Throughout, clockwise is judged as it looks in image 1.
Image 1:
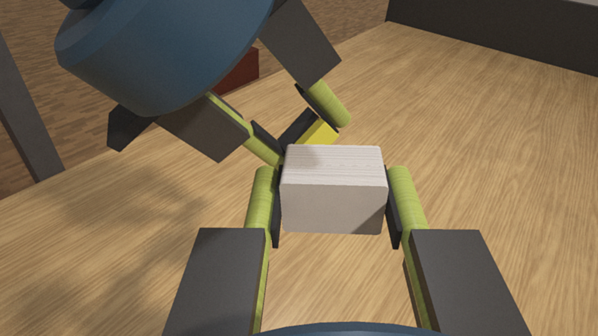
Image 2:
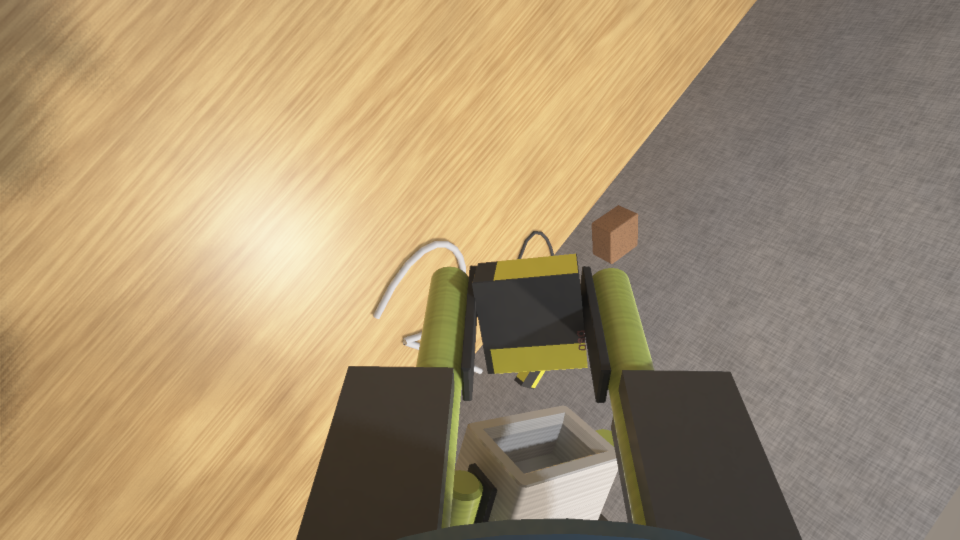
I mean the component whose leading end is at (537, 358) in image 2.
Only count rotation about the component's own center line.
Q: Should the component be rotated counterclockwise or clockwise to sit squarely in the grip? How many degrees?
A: 4 degrees clockwise

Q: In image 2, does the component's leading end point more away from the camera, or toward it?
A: away
